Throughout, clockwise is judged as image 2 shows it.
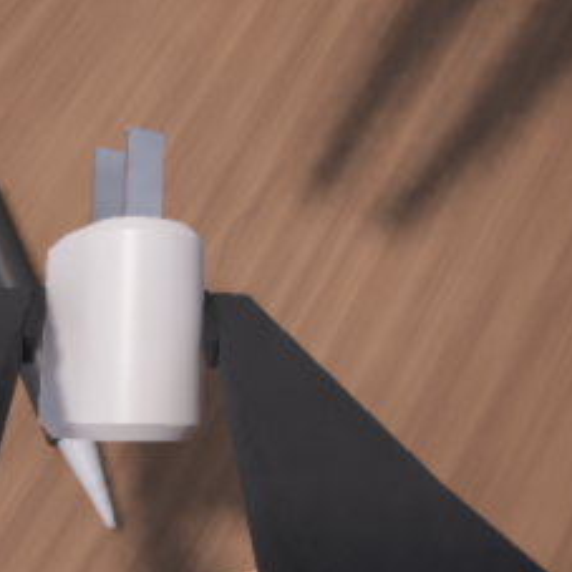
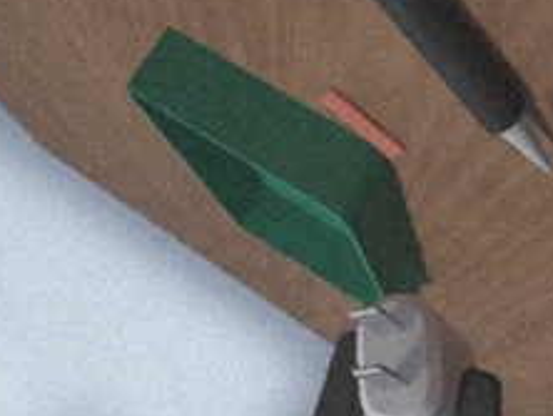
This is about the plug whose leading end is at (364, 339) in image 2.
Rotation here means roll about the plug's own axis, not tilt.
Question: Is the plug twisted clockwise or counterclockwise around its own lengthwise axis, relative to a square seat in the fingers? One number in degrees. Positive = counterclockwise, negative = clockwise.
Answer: 26.1
